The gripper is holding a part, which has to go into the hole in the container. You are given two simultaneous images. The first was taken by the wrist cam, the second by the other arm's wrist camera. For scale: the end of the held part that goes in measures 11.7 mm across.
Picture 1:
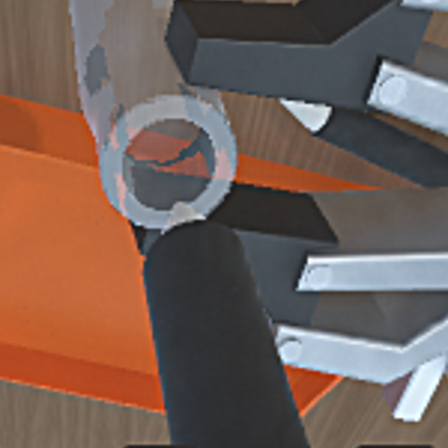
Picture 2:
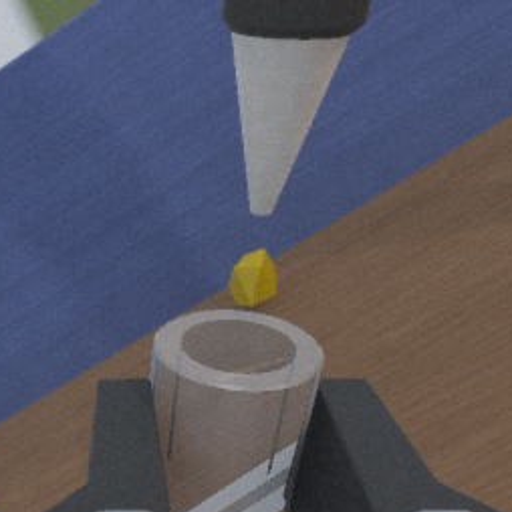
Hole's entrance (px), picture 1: x=168, y=165
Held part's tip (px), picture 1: x=180, y=209
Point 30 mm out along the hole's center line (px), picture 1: x=189, y=251
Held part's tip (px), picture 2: x=260, y=212
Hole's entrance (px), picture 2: x=237, y=345
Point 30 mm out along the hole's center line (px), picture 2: x=279, y=85
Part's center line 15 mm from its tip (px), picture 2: x=285, y=64
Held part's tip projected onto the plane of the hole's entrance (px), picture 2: x=239, y=344
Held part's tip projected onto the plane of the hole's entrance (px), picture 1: x=168, y=164

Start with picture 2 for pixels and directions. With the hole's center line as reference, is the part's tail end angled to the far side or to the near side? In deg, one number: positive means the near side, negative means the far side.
0
